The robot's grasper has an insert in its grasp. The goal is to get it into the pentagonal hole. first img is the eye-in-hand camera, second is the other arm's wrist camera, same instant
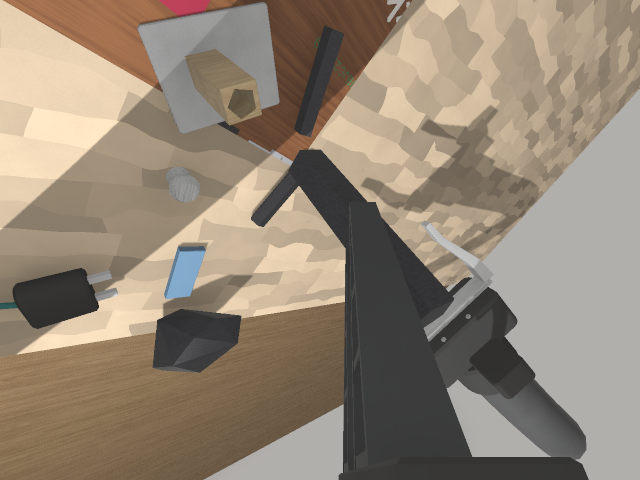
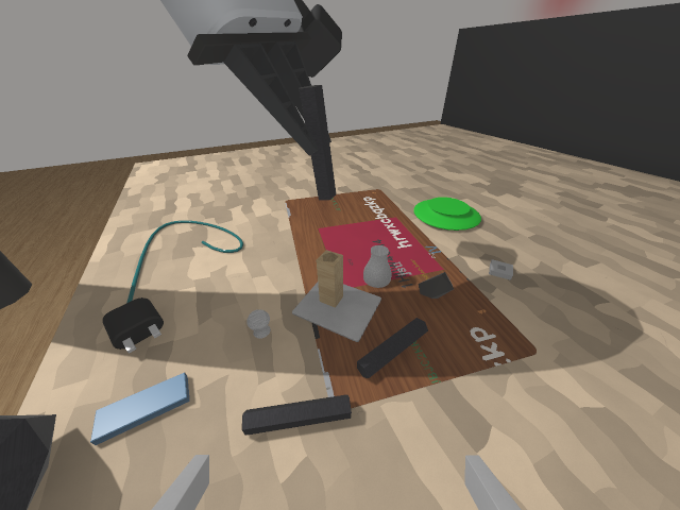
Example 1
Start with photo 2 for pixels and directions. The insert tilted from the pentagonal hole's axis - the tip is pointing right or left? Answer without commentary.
Right
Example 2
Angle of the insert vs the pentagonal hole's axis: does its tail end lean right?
No
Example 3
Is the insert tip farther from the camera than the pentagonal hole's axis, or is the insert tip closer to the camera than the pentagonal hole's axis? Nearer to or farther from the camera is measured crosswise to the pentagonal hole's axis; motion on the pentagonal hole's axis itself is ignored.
Closer
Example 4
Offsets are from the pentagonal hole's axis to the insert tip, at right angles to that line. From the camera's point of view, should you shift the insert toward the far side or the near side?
The far side
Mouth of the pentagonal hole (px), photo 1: [242, 103]
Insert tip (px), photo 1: [306, 163]
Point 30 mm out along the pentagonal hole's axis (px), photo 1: [266, 125]
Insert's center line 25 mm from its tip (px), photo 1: [335, 199]
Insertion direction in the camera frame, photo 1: [-0.55, -0.62, 0.56]
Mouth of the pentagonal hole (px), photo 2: [329, 257]
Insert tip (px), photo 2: [326, 196]
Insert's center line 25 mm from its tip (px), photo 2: [321, 168]
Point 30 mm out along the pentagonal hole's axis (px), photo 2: [328, 232]
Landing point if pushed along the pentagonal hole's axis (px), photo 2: [329, 258]
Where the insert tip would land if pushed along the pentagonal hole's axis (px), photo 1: [243, 105]
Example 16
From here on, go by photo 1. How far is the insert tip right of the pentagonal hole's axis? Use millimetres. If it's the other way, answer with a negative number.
0.1
